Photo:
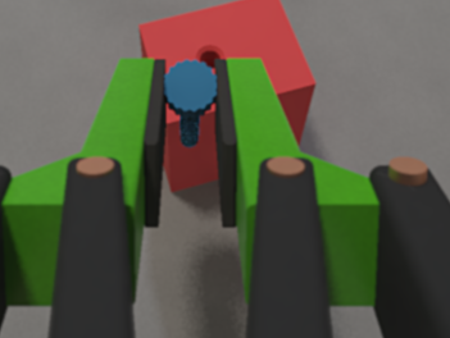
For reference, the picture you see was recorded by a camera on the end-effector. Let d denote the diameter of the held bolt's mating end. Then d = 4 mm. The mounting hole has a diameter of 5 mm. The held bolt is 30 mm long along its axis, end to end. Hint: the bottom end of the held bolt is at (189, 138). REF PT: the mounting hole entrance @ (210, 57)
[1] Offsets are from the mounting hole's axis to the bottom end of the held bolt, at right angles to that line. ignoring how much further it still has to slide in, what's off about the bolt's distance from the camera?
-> it's too close
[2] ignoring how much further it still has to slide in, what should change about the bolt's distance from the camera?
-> make it farther
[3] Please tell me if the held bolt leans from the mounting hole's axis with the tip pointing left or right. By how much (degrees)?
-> left, 1 degree
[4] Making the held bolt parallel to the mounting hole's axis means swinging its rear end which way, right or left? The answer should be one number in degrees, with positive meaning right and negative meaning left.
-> -1
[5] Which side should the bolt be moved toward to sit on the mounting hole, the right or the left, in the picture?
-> right
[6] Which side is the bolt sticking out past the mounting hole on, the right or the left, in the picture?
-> left
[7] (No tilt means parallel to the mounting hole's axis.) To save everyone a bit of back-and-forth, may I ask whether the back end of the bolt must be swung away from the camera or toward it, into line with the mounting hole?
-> Away
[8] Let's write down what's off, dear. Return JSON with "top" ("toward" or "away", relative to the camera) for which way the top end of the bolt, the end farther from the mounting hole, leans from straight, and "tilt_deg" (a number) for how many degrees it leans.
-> {"top": "toward", "tilt_deg": 6}
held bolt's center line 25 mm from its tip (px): (190, 95)
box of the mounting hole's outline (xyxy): [199, 48, 220, 67]
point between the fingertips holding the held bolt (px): (190, 92)
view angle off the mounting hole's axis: 30 degrees
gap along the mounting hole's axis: 7.4 mm
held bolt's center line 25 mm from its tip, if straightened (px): (189, 81)
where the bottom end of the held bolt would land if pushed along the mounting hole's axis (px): (189, 153)
